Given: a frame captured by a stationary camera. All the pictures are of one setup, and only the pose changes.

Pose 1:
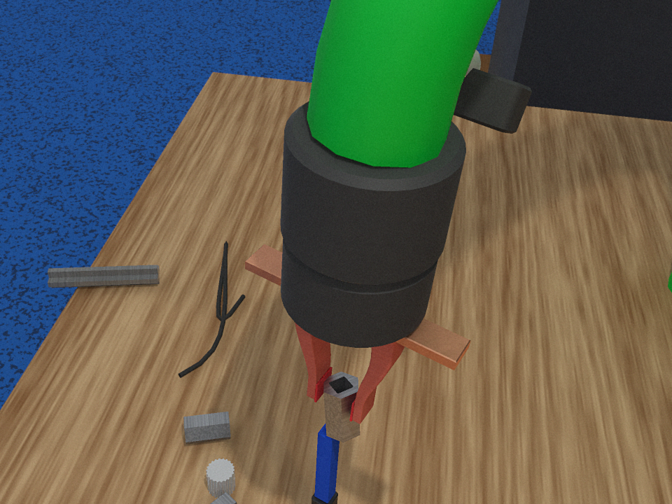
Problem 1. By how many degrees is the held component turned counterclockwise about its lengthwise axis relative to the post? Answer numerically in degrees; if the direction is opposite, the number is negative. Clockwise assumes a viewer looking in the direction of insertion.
-30

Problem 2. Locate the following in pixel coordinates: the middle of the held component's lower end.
[343, 428]

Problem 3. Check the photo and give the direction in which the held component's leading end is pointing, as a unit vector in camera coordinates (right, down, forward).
[0.05, 0.84, 0.54]

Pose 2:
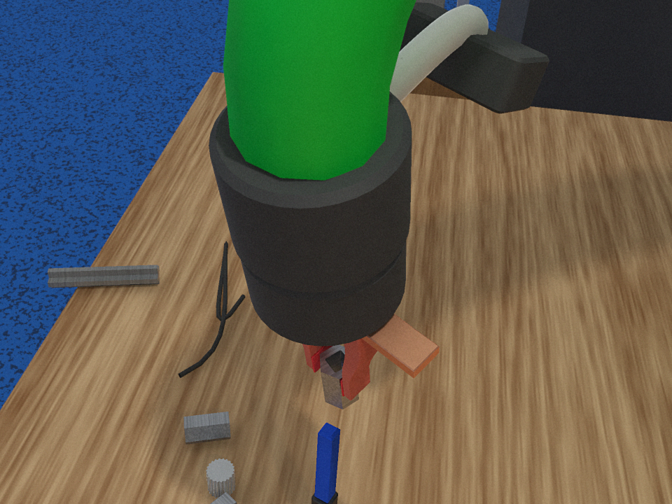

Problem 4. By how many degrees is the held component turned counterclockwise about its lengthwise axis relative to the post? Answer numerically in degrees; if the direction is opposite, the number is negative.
-26

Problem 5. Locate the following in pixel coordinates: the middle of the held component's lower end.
[341, 392]

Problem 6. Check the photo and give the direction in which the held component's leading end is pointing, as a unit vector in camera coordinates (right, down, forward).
[0.07, 0.63, 0.77]

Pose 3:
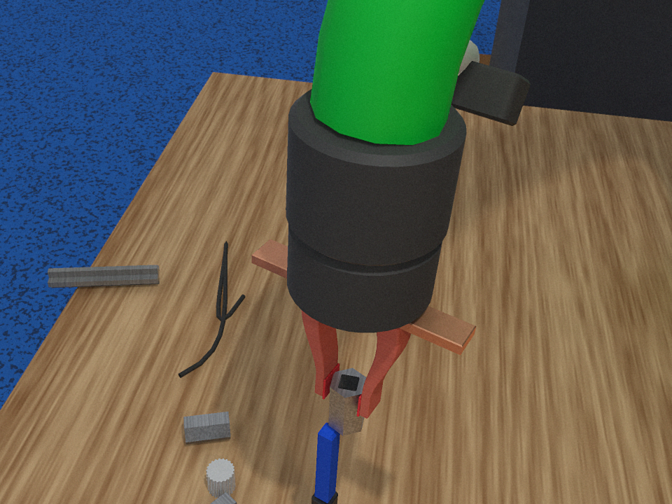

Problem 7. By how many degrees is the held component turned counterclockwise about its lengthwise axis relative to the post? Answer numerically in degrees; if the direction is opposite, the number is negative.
+19

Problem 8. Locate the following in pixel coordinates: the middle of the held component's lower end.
[346, 421]

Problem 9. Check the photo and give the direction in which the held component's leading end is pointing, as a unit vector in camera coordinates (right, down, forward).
[-0.02, 0.77, 0.64]

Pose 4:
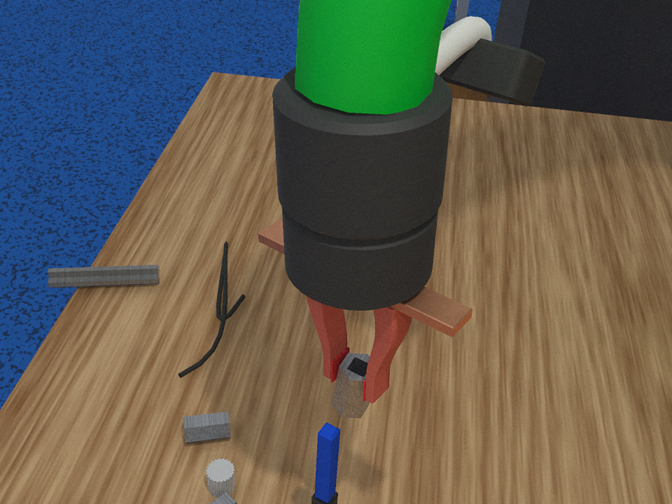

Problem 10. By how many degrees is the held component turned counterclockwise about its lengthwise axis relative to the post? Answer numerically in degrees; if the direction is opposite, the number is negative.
+4

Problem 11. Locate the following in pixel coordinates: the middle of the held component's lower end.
[350, 404]

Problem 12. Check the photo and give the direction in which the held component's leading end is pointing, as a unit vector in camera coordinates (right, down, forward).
[-0.13, 0.74, 0.66]

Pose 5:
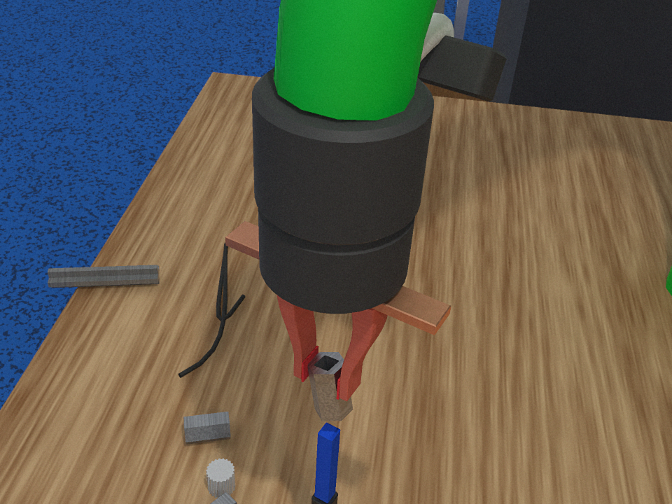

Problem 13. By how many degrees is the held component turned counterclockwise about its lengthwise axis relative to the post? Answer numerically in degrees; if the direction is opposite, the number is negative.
-7

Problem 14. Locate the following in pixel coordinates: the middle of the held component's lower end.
[333, 409]

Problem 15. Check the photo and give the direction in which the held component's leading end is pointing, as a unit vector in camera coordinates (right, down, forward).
[0.12, 0.86, 0.50]

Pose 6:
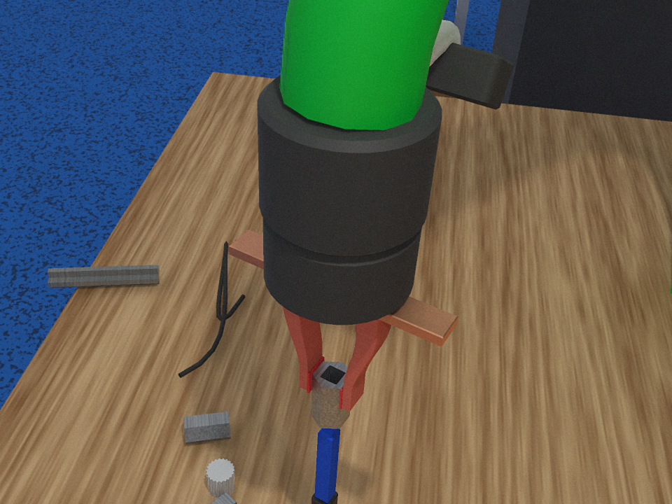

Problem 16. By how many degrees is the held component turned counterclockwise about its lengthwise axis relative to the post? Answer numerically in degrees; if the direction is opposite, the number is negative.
0

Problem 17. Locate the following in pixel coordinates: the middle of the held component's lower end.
[330, 415]

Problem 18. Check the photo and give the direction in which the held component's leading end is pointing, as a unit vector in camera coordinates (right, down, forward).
[-0.04, 0.78, 0.63]

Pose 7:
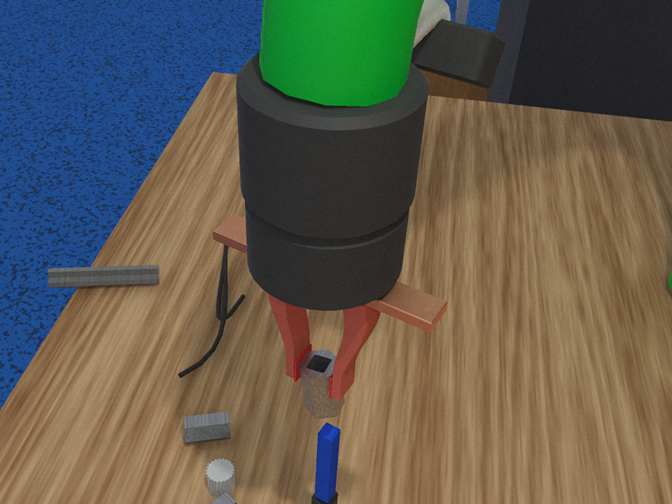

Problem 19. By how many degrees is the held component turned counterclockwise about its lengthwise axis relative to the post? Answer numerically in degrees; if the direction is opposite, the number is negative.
+5

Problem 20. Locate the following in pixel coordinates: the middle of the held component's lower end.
[325, 404]

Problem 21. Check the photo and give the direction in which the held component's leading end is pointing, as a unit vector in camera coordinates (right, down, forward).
[0.09, 0.77, 0.64]
